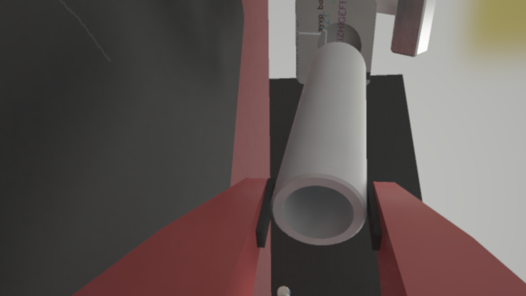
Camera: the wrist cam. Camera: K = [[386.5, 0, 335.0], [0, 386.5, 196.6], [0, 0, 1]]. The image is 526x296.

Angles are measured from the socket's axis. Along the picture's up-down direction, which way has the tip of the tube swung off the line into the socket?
Upward

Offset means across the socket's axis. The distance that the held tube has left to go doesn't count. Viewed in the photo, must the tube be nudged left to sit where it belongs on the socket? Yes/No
No

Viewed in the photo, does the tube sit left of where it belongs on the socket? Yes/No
Yes

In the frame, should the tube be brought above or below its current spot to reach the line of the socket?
Below

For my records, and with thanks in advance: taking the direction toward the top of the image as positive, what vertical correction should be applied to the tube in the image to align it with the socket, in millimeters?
-5 mm

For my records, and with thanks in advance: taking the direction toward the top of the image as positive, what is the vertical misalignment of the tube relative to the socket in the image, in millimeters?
+5 mm

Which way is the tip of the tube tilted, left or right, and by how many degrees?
Right, 4 degrees
